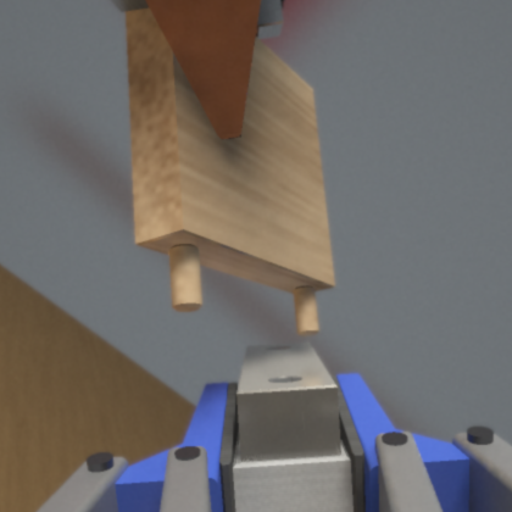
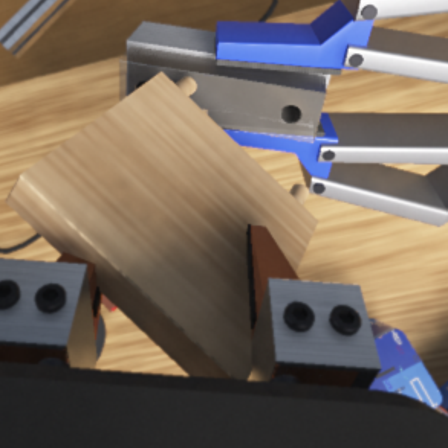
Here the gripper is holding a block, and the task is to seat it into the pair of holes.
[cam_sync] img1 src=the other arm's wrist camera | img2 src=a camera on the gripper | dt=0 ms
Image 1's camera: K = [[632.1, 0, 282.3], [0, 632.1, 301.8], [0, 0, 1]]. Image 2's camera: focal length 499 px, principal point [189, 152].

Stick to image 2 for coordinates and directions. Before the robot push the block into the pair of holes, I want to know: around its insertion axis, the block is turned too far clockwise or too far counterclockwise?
Too far clockwise
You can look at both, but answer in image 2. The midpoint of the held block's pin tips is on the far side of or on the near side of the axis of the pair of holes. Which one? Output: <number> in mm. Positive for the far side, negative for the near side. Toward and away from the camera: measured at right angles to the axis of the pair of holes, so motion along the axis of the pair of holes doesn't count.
4
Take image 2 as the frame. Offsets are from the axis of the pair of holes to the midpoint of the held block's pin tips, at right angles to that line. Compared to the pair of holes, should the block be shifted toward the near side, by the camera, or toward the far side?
Toward the near side, 4 mm.
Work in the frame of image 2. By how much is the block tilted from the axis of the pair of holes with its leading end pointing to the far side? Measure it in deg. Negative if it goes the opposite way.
-3
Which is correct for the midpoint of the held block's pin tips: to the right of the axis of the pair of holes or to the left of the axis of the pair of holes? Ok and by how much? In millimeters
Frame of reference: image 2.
Right, 12 mm
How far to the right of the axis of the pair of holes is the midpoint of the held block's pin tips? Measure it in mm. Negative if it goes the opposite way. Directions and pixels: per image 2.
12
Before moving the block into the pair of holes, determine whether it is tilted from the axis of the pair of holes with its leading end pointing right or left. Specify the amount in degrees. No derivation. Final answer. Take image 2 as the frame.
Right, 16°
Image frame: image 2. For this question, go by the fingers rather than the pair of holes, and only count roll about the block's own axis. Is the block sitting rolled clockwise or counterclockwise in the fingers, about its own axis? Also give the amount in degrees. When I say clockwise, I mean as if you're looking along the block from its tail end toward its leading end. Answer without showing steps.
Clockwise, 31°
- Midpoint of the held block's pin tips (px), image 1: [257, 324]
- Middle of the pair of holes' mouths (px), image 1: [281, 361]
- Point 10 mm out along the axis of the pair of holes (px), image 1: [278, 319]
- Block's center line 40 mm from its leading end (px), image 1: [242, 154]
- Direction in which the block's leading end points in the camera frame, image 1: [0.09, 0.97, -0.21]
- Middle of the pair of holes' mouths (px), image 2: [216, 102]
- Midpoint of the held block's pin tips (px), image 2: [245, 137]
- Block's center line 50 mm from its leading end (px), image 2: [166, 234]
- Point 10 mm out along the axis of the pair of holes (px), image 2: [211, 117]
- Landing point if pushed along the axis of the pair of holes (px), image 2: [248, 121]
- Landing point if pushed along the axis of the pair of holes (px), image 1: [260, 370]
